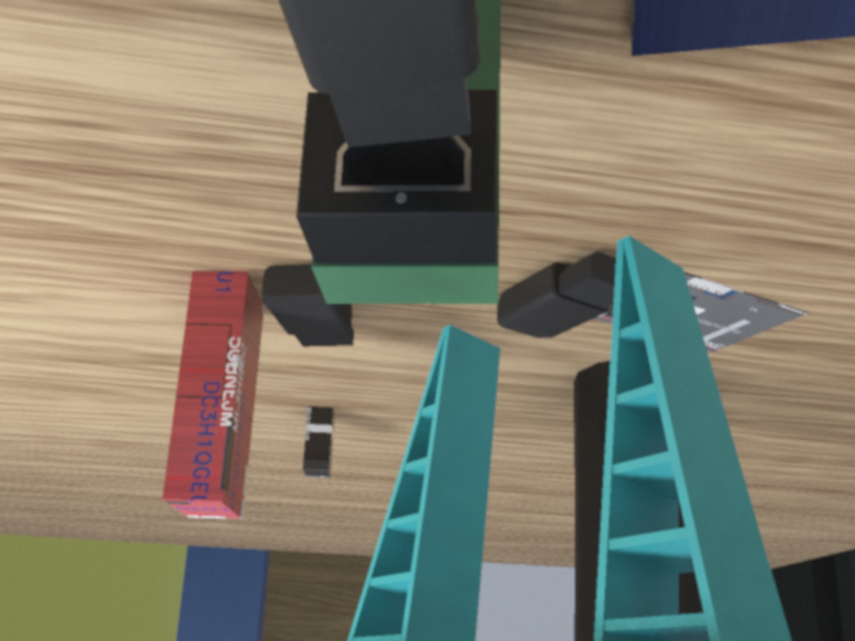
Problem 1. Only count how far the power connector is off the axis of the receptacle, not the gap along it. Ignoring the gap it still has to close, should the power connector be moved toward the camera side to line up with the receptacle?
Yes
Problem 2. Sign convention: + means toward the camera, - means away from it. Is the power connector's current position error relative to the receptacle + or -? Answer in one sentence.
The error is -.
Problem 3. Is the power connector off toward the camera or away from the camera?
away from the camera
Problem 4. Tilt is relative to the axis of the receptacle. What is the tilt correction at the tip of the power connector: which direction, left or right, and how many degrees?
Left, 3°
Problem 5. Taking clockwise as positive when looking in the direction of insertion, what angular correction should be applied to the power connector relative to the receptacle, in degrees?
4°
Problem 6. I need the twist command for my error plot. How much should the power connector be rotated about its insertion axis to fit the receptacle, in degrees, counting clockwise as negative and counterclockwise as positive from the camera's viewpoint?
-4°
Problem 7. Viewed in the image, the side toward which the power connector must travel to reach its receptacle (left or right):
Left
